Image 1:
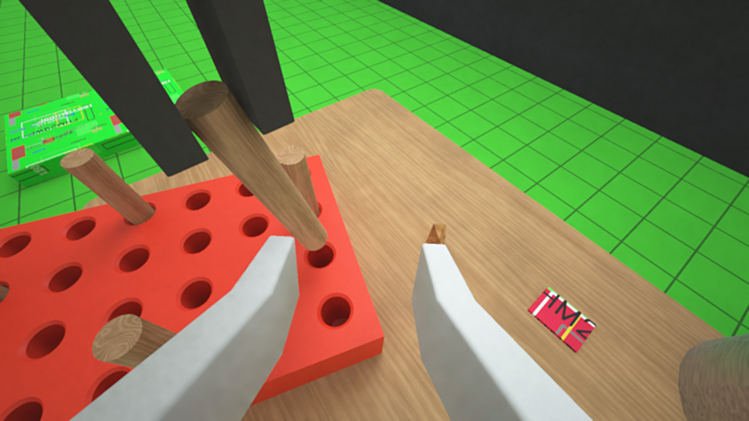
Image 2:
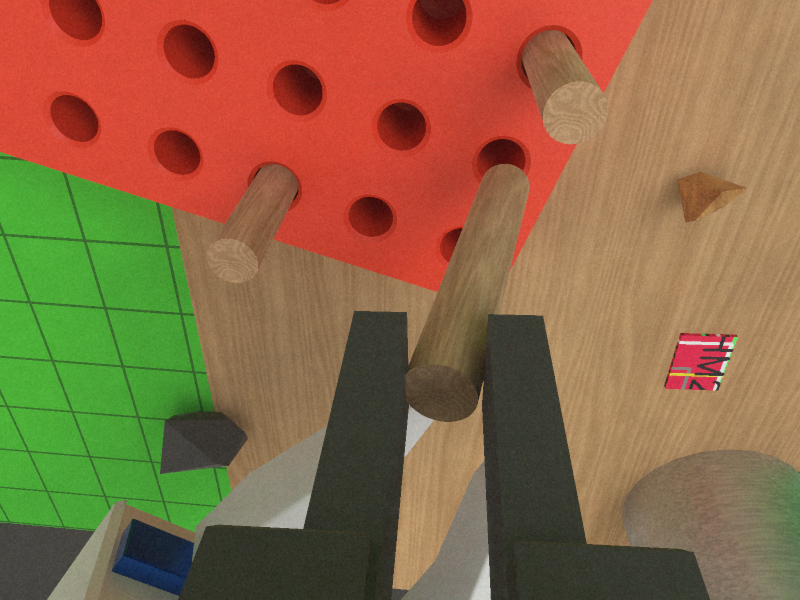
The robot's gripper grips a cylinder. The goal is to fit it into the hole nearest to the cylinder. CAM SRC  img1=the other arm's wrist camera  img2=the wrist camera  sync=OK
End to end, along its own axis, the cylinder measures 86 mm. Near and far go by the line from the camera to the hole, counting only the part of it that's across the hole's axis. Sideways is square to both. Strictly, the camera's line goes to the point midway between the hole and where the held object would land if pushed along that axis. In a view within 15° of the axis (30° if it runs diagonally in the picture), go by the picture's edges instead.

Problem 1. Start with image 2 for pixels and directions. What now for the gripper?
Swing the cylinder's back end 11.1° right, pivoting on its leading end. Then push it straight in.
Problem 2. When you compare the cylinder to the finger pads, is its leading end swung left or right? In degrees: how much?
right, 11.2°
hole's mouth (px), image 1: (320,254)
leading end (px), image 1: (314,238)
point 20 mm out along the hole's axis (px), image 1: (314,235)
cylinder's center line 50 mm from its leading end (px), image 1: (269,182)
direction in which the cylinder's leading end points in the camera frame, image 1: [0.14, 0.48, 0.86]
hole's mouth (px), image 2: (501,164)
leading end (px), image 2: (505,186)
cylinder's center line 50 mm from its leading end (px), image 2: (474,282)
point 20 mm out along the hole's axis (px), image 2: (505,192)
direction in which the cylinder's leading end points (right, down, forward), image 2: [0.27, -0.57, 0.78]
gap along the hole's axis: 17.1 mm
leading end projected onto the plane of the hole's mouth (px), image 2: (501,162)
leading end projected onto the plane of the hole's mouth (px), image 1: (319,253)
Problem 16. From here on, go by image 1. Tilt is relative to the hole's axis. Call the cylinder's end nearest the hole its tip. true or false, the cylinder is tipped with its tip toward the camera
false
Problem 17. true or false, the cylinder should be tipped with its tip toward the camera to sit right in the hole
true
